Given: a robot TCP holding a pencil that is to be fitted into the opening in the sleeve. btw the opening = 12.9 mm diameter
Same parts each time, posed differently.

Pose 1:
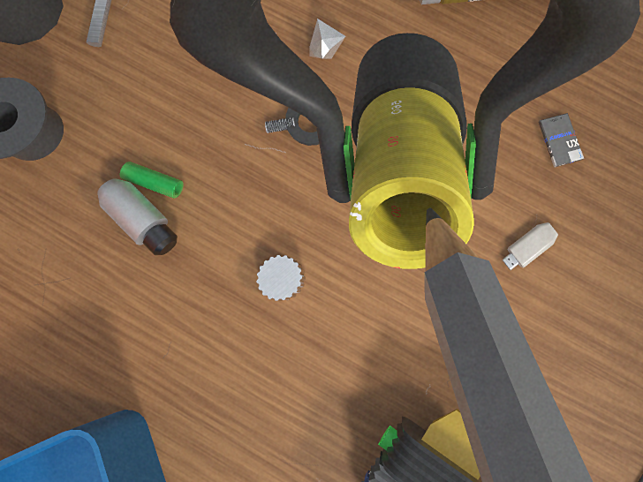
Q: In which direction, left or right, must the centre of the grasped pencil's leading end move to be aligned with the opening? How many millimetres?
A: Left, 3 mm
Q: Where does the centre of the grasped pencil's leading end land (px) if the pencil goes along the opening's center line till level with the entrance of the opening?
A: (429, 209)

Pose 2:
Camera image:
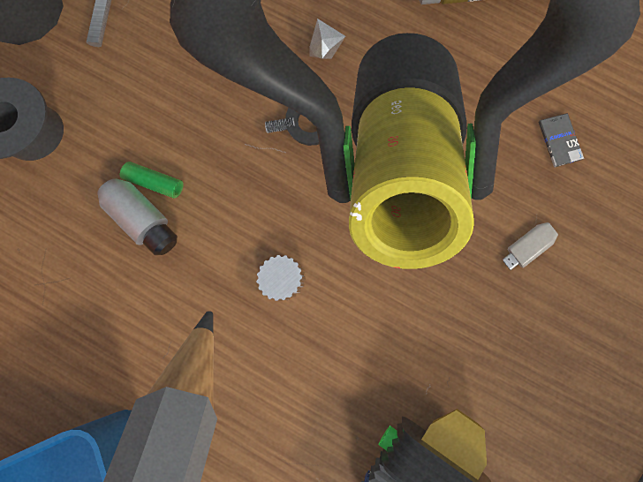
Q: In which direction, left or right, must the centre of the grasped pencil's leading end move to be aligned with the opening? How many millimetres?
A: Right, 28 mm
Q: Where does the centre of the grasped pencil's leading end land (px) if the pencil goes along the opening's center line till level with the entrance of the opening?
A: (228, 254)

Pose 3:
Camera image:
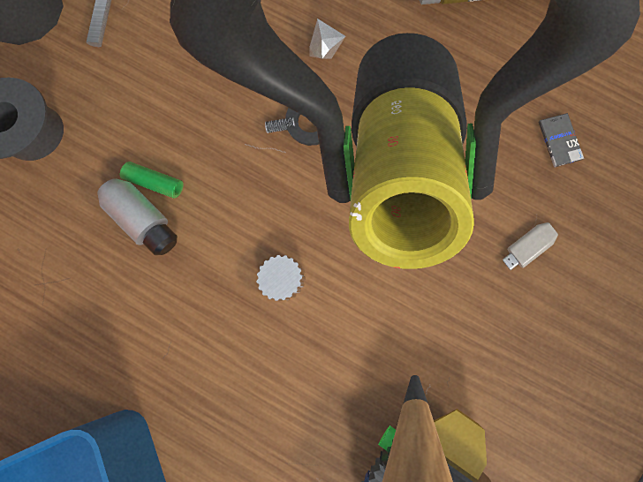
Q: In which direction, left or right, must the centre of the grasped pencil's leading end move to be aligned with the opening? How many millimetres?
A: 0 mm
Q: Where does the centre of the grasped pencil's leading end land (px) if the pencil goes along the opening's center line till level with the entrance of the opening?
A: (411, 227)

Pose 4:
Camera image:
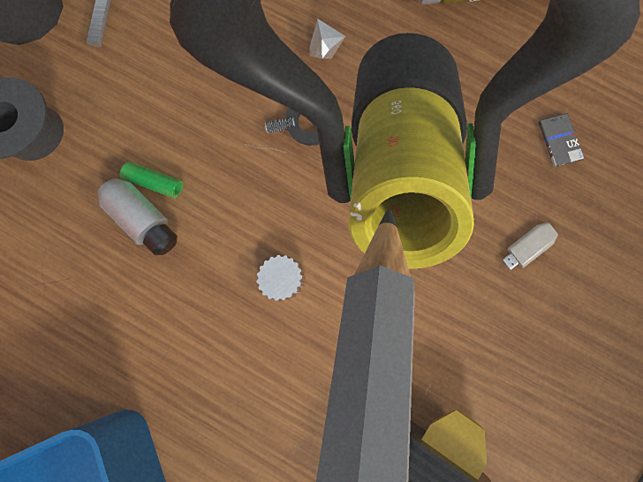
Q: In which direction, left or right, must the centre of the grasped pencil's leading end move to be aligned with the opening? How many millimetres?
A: Right, 4 mm
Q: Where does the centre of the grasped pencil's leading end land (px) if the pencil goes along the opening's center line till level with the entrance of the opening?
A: (388, 211)

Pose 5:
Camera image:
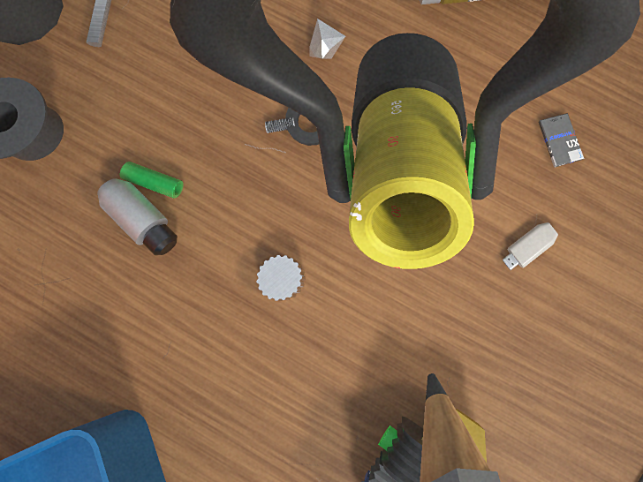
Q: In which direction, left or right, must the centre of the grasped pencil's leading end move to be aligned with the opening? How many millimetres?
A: Left, 2 mm
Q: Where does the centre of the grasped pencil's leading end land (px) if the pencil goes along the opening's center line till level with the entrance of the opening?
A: (425, 245)

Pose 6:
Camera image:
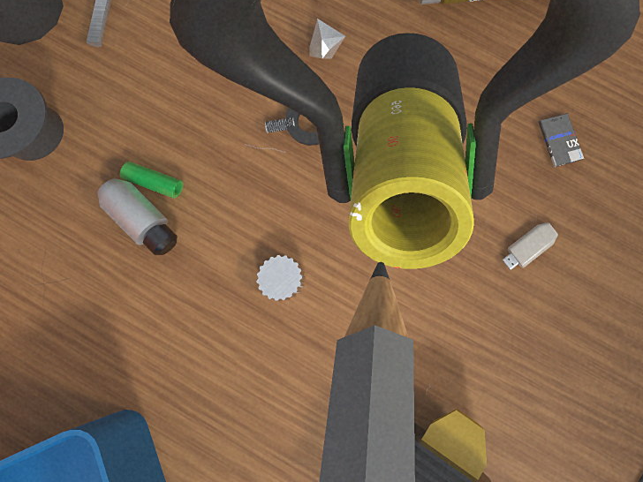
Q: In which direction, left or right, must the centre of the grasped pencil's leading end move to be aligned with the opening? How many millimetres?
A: Right, 5 mm
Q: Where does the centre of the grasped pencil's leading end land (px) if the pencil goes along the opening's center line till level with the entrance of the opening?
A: (382, 212)
